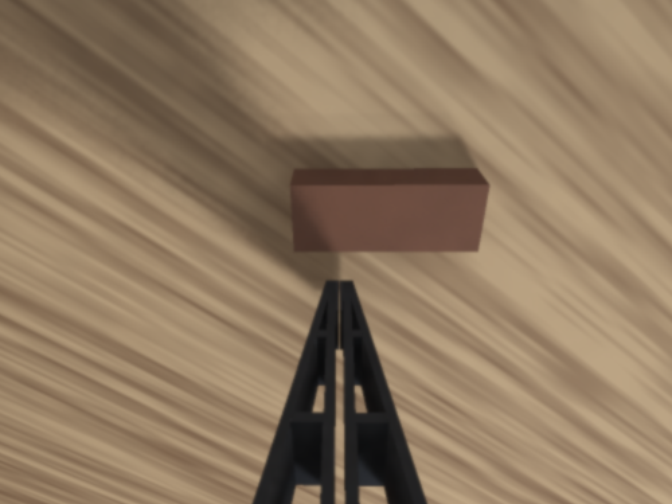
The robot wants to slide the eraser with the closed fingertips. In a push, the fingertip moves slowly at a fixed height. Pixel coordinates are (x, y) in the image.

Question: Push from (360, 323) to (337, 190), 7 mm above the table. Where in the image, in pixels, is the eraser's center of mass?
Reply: (385, 210)

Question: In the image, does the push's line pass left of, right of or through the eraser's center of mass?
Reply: Left of it

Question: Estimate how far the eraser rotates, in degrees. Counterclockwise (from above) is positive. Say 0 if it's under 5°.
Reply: -44
